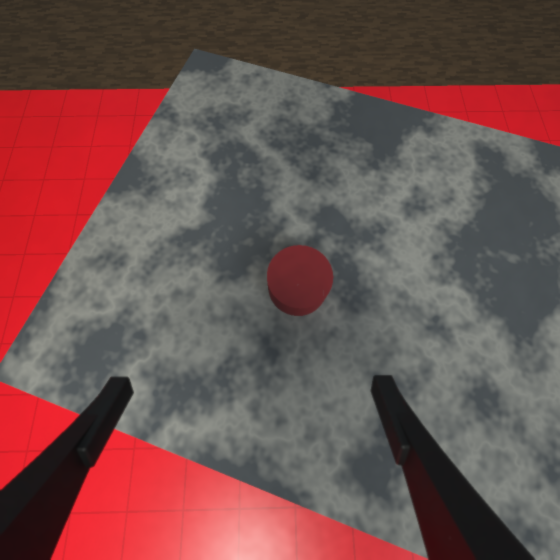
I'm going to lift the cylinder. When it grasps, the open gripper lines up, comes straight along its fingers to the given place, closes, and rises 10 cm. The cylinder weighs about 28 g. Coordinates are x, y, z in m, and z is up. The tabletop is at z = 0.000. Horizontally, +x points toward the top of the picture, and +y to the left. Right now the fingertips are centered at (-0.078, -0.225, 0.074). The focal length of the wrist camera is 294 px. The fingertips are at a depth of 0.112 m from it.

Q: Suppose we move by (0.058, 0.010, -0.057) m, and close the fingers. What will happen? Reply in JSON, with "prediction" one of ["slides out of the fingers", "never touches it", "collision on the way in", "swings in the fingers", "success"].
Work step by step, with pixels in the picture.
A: Open fingertips: (173, 282) and (318, 281)
Their height above the table: 0.017 m
Way in: a finger hits the cylinder at (323, 299).
Answer: {"prediction": "collision on the way in"}
